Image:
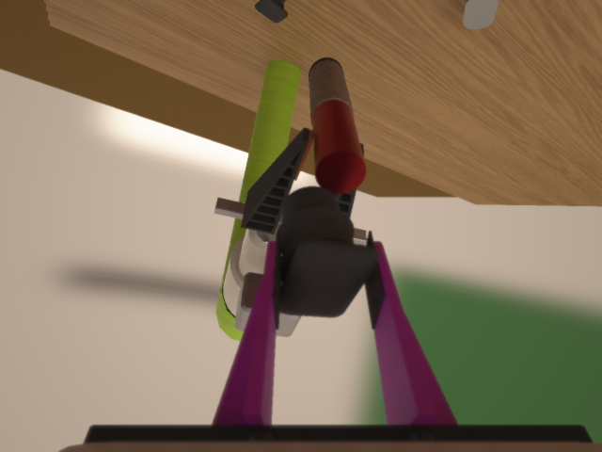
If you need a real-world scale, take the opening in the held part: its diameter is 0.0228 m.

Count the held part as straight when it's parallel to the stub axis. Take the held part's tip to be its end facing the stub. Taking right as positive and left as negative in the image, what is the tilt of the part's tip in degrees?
-6°
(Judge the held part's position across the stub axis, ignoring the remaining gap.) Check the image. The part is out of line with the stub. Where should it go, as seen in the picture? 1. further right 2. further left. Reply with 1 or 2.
1
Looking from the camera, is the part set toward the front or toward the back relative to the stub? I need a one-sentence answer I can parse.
It is set toward the back.
